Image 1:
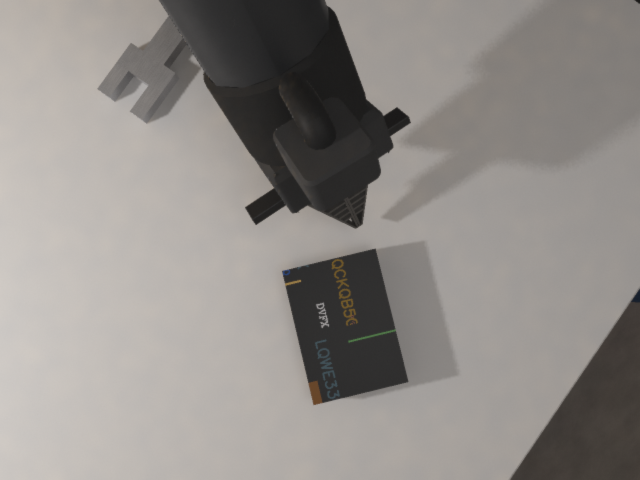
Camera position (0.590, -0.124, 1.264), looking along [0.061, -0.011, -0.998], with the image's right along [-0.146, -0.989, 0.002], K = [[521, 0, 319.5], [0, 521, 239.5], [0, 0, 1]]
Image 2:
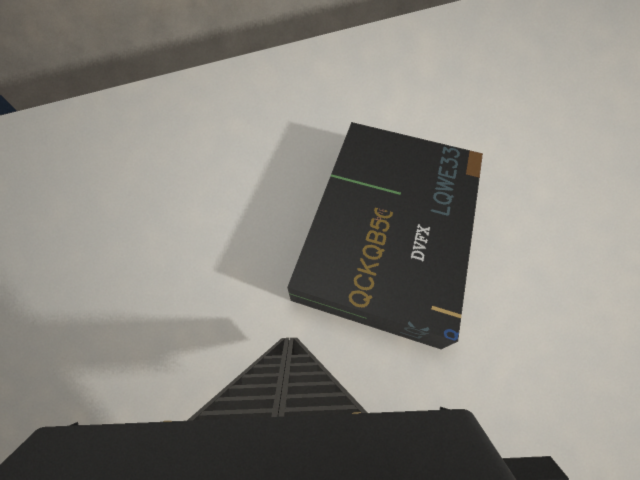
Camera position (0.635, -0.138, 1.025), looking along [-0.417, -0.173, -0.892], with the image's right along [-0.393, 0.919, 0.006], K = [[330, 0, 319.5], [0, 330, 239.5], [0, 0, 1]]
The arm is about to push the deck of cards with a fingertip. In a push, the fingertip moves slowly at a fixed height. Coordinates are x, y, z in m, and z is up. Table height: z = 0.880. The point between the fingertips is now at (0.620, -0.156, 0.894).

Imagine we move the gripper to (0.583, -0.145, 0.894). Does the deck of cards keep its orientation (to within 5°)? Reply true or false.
true

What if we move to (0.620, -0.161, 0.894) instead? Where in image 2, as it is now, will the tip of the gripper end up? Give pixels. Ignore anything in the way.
(277, 340)
